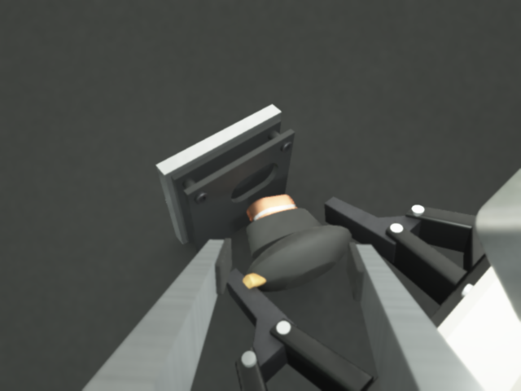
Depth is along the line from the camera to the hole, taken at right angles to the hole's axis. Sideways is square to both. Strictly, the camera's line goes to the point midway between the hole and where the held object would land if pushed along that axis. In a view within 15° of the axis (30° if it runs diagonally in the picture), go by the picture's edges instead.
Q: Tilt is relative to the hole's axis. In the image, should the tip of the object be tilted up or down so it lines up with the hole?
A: down

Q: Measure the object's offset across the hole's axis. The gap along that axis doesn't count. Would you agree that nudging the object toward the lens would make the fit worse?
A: No

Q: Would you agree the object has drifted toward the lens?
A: No

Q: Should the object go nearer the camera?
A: Yes

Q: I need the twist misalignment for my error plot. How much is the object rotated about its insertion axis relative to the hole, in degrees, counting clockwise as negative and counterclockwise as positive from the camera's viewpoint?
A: -22.6°

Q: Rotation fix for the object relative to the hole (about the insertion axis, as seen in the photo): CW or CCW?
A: CCW

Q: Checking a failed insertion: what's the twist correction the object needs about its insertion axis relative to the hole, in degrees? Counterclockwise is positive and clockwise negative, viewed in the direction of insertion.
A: 22.6°

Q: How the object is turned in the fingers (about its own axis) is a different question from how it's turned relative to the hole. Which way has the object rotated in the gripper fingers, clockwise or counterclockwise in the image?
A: Clockwise

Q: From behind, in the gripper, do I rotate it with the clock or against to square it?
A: against

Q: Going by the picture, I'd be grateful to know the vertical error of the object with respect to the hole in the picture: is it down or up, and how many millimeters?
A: Down, 2.9 mm

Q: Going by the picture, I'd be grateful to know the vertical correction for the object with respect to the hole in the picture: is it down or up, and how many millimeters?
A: Up, 2.9 mm

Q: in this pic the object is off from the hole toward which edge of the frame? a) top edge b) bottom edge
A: b
